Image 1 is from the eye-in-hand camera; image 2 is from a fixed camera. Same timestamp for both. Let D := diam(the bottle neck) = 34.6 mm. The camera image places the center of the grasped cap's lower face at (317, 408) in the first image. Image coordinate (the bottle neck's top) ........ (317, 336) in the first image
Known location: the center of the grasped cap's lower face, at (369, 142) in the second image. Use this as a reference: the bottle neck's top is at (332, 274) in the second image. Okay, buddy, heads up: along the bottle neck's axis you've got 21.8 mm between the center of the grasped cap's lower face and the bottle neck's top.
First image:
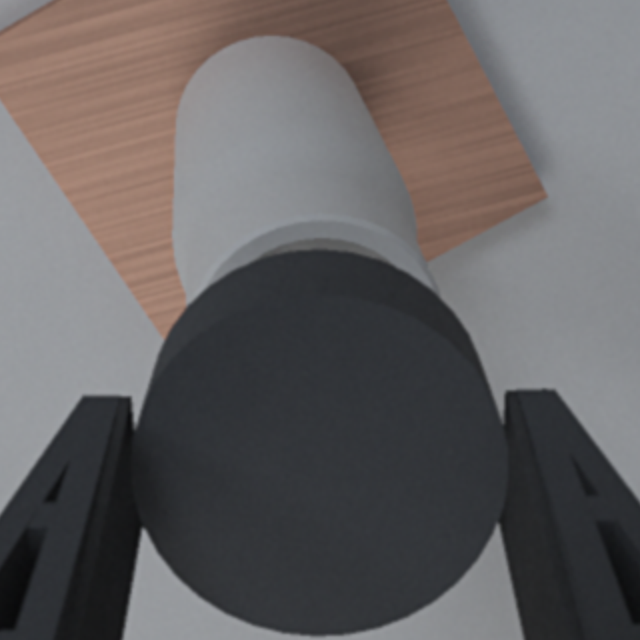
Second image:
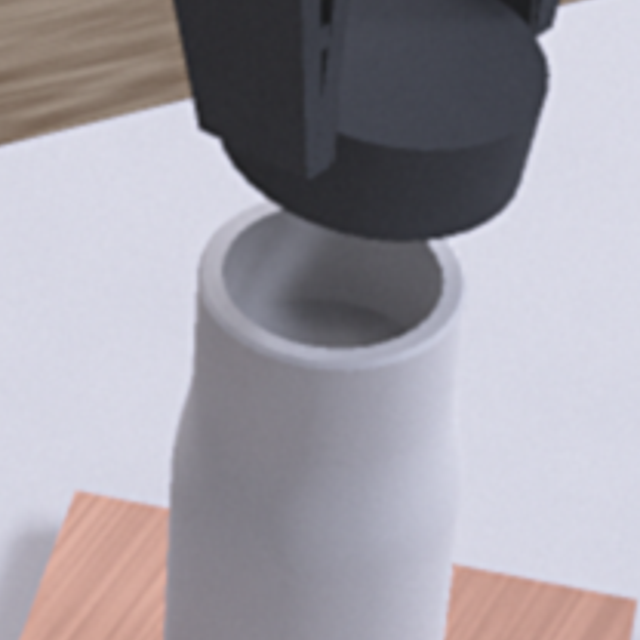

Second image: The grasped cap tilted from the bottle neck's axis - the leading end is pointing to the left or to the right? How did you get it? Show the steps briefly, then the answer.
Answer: Leading end at (369, 142)
10 mm back along its center line: (385, 79)
If it were straight, that would be at (374, 78)
The difference has a component of 10.7 px to the right
At about 8.24 px/mm, that's 10.7 / 8.24 = 1.3 mm
Its back end leans asin(1.3 / 10) = 7° that way, so its leading end points to the left
So: Left
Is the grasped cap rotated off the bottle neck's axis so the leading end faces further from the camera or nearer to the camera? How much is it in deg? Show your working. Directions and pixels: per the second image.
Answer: If it were straight, the grasped cap would be seen about 51° from end-on
It's seen about 53° from end-on
Its back end leans 53 - 51 = 2° further from the camera, so its leading end points nearer to the camera
So: Nearer, 2 deg
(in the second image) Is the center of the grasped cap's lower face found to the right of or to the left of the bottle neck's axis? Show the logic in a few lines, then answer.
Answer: Leading end at (369, 142), bottle neck at (332, 274)
Gap along the axis ≈ 21.8 mm
Pushed straight on, it lands at (357, 274)
Its miss has a component of 24.5 px to the right
Scale that way ≈ 7.86 px/mm
Offset = 24.5 / 7.86 = 3.1 mm
So: Right
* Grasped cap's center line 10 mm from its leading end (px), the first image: (318, 451)
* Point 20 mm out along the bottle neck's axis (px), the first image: (335, 416)
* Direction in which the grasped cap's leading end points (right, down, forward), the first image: [0.02, -0.25, 0.97]
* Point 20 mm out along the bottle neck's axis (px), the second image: (342, 153)
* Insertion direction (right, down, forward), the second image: [0.01, 0.76, 0.65]
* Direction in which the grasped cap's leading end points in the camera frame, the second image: [-0.12, 0.75, 0.64]
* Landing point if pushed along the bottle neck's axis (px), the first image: (300, 322)
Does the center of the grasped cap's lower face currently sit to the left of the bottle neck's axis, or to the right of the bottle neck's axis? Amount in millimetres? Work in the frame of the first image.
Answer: Left, 1.8 mm
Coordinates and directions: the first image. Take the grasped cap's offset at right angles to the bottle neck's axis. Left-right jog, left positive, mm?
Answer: -1.8 mm
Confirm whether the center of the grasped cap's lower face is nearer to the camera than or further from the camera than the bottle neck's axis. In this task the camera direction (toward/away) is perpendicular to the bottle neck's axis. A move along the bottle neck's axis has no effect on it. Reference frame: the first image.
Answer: Nearer
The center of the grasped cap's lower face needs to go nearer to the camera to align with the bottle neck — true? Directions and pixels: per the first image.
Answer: No
